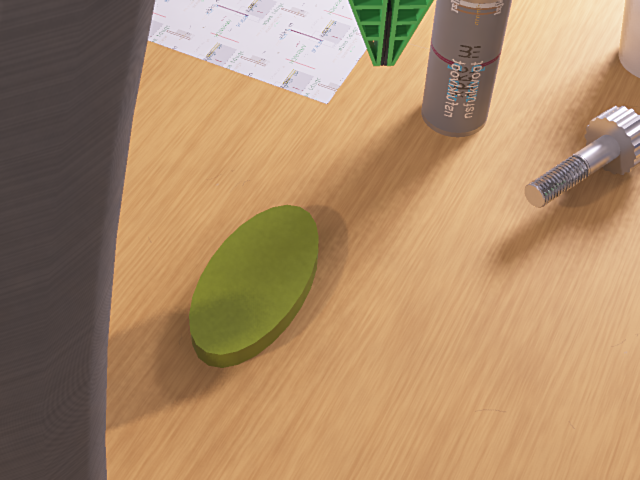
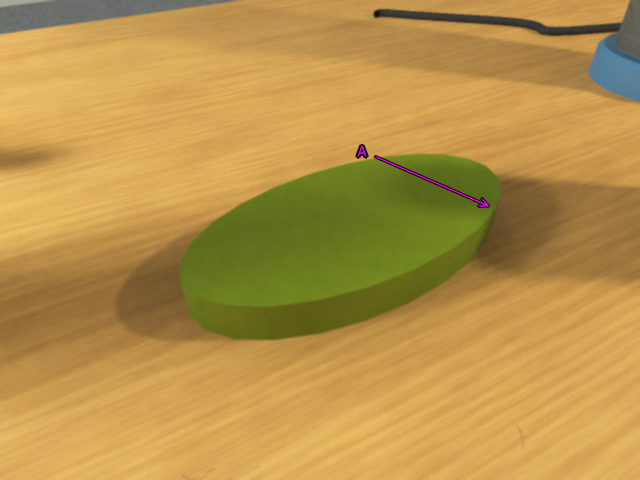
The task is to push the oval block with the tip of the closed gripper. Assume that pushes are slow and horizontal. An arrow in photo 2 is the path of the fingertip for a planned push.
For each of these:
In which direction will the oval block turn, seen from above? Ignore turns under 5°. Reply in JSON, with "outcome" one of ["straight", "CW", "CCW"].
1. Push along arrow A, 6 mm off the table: {"outcome": "CW"}
